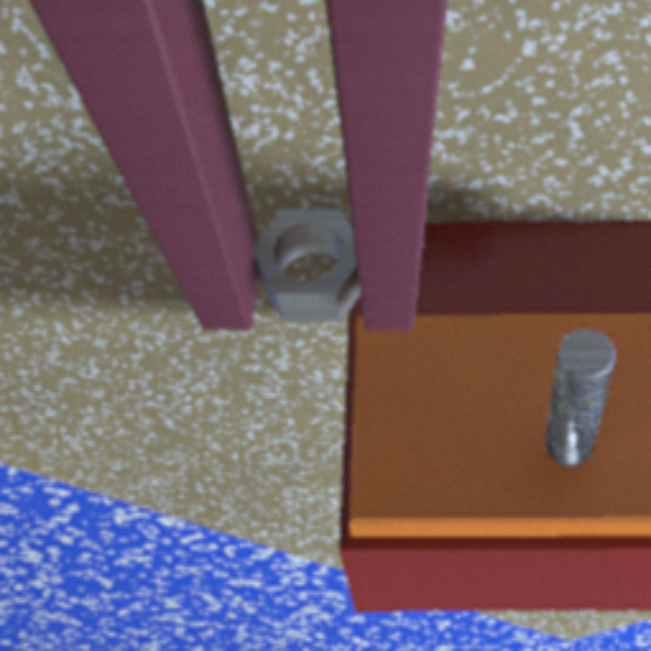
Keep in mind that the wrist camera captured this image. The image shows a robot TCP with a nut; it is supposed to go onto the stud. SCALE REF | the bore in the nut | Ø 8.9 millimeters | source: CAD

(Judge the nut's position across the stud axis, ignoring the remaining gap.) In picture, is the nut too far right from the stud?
No

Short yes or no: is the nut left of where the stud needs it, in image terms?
Yes

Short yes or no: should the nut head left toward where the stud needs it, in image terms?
No

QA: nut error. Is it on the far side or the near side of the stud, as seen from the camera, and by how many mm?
Far side, 5.9 mm

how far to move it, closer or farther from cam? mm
closer, 5.9 mm

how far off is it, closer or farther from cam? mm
farther, 5.9 mm
